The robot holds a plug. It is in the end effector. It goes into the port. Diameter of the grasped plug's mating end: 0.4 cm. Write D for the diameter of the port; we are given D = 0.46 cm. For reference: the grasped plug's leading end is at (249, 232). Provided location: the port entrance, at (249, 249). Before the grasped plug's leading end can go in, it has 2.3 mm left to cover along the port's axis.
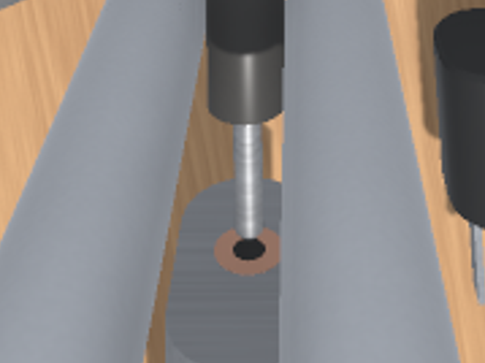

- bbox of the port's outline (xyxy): [232, 238, 265, 260]
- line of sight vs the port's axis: 55 degrees
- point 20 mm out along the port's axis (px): (249, 105)
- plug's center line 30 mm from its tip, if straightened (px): (249, 17)
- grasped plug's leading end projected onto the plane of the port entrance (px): (249, 249)
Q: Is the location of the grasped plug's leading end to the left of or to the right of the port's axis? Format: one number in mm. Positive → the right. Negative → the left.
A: 0
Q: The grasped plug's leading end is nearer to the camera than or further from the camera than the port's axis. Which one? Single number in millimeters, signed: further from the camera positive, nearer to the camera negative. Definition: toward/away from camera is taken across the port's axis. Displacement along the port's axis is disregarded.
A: 0
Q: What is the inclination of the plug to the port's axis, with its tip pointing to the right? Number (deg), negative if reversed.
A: 1
